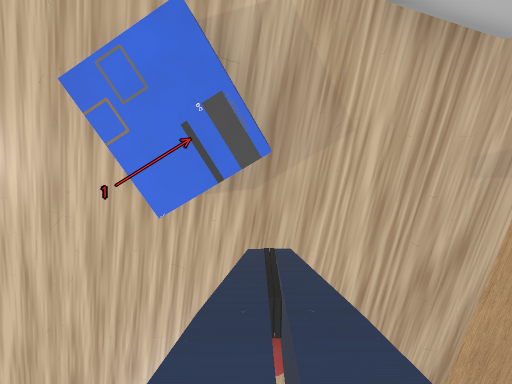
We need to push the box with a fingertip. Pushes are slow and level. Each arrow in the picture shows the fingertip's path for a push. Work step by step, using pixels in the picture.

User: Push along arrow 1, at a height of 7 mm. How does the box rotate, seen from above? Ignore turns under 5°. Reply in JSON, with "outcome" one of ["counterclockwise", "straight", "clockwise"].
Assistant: Center of mass: (178, 115)
Path: (116, 185) to (189, 139)
Looking along the push, its line passes 15 mm right of the center of mass.
Pushing on the right turns it counterclockwise.
Answer: {"outcome": "counterclockwise"}
